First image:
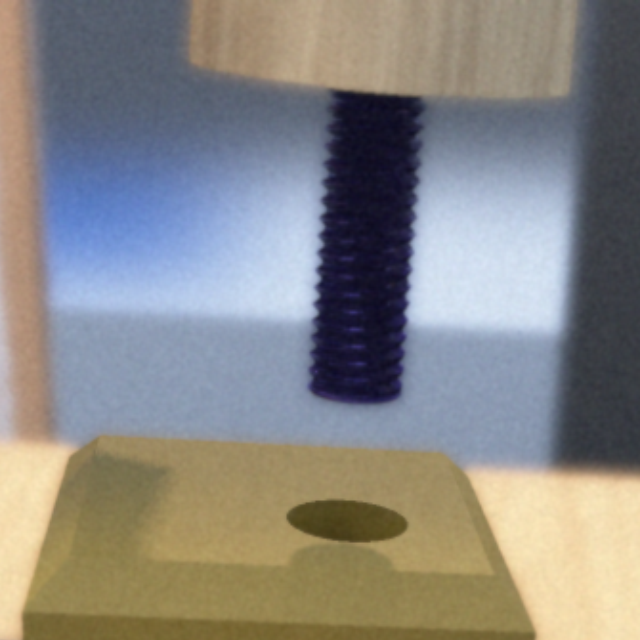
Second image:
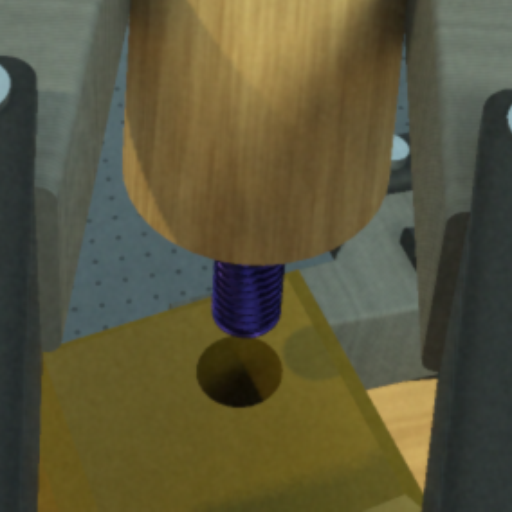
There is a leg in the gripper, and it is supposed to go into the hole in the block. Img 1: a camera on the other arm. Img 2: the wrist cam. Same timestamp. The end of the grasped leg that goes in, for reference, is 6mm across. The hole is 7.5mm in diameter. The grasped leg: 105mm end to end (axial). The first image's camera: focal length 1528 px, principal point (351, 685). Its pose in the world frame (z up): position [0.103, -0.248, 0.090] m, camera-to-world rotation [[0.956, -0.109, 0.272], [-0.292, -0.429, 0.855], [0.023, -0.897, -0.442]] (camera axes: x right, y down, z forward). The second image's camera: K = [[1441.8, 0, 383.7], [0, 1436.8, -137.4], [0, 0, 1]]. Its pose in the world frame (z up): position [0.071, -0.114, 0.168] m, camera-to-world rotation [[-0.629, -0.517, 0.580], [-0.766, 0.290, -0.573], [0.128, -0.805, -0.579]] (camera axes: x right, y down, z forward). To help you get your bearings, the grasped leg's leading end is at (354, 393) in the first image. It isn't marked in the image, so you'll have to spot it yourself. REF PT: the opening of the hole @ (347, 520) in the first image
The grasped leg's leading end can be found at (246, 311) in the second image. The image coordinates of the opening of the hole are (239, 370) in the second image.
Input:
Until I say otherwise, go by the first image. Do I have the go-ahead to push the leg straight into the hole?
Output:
Yes. It's lined up and straight, so guide it straight in.
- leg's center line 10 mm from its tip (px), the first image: (367, 218)
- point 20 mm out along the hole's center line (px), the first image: (374, 180)
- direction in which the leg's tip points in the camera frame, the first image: [-0.08, 0.90, 0.44]
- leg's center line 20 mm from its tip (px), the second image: (259, 137)
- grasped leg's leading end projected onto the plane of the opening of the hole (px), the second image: (241, 372)
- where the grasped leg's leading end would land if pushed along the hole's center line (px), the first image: (344, 520)
